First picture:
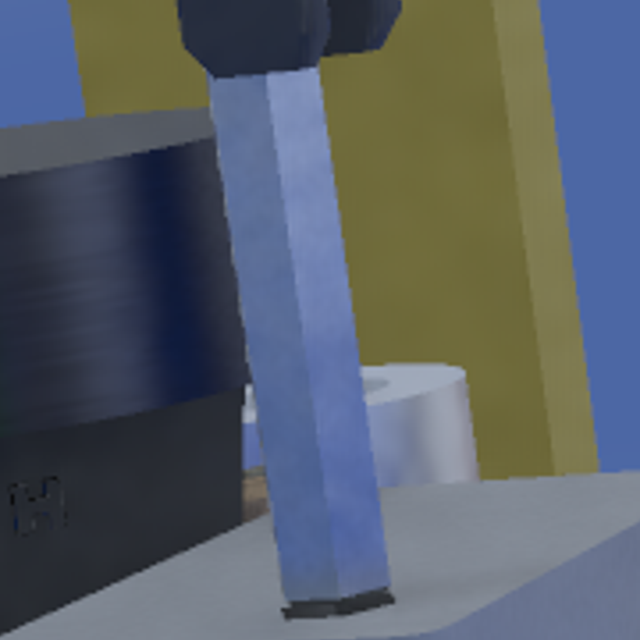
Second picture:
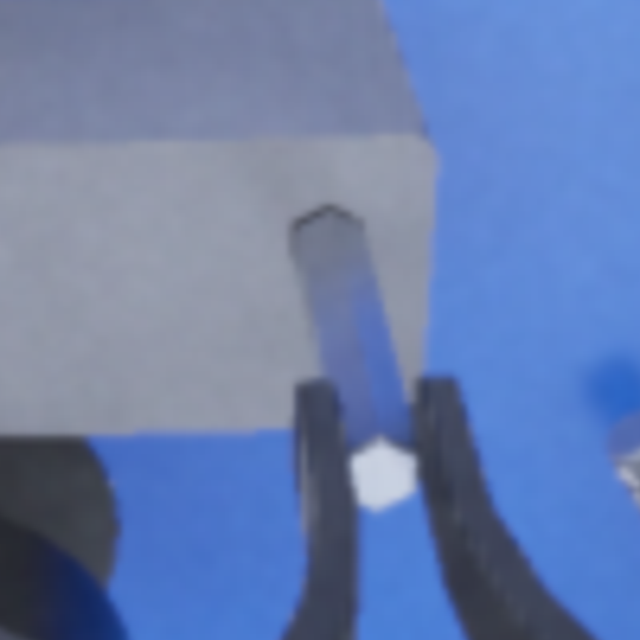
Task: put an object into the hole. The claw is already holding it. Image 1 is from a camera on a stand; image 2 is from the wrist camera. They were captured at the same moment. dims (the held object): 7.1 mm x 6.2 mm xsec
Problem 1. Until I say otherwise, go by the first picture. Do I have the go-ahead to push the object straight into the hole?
Yes. It's lined up and straight, so slide it straight in.
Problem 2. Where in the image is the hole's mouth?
(338, 605)
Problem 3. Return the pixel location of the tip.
(337, 595)
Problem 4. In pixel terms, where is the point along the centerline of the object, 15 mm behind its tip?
(300, 339)
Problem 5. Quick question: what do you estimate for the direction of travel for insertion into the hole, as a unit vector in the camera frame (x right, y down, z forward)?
[0.13, 0.97, 0.22]
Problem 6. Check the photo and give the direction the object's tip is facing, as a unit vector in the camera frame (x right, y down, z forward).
[0.13, 0.97, 0.22]
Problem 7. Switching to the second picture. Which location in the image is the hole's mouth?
(327, 239)
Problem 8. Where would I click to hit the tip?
(328, 243)
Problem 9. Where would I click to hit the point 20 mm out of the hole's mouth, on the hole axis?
(353, 357)
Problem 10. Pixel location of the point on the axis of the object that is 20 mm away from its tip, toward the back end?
(354, 361)
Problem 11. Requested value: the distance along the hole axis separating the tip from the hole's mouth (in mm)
1
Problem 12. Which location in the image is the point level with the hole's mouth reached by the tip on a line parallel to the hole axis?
(327, 239)
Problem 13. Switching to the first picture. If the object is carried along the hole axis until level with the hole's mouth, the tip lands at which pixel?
(338, 605)
